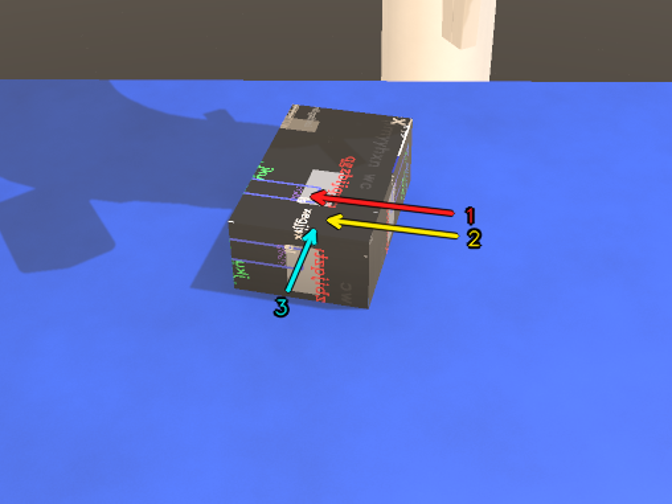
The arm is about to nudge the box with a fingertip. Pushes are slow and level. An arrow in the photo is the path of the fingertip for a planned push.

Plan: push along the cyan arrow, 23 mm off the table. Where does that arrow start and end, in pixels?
From (288, 290) to (313, 231)

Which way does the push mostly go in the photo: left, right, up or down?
up

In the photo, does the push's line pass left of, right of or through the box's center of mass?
Through it

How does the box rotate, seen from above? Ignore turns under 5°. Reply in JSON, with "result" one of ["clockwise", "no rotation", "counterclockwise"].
{"result": "no rotation"}
